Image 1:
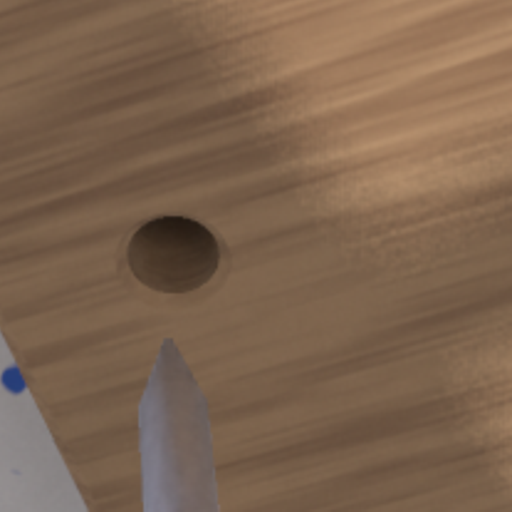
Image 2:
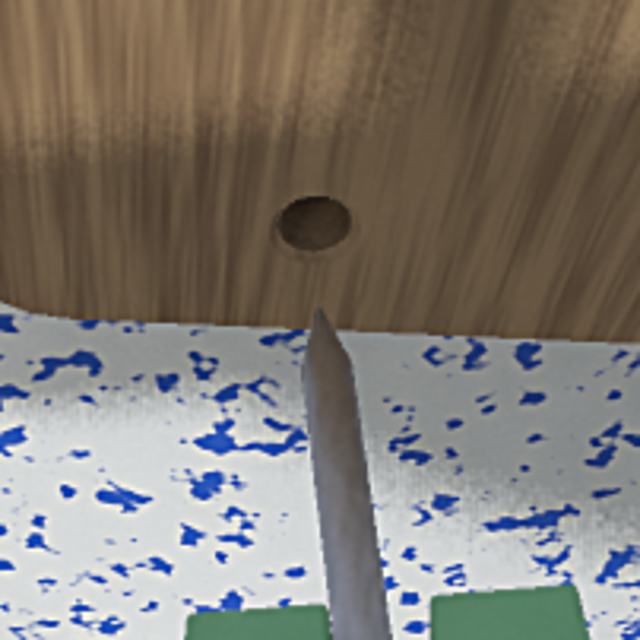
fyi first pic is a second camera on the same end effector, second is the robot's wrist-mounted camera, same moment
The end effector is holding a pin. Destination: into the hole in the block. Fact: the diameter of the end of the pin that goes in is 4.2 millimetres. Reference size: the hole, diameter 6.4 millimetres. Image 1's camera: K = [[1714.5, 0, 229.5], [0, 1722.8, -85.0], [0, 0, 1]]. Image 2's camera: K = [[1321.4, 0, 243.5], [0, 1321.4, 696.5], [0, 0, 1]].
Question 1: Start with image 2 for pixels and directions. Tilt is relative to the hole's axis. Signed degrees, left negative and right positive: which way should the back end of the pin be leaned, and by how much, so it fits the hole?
-3.4°
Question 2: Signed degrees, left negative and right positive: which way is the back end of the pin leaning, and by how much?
+3.4°
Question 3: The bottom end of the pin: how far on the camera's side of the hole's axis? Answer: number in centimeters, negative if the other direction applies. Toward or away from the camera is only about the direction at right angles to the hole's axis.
-0.01
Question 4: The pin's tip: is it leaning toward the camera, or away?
away
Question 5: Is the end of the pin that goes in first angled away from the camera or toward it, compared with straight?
away
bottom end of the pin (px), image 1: (168, 341)
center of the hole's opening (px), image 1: (173, 261)
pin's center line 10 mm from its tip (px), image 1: (176, 452)
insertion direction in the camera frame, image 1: [-0.01, -0.40, 0.92]
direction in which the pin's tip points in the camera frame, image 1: [-0.08, -0.42, 0.90]
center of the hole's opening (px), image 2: (315, 231)
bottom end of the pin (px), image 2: (318, 310)
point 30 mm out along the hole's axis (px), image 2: (331, 529)
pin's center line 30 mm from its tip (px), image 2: (359, 617)
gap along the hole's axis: 0.86 cm
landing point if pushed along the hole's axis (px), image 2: (314, 232)
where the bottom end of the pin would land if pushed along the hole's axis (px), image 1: (171, 262)
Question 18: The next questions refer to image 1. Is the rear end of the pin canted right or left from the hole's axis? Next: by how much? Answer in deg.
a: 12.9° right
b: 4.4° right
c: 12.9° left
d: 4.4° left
b
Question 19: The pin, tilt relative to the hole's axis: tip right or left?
left
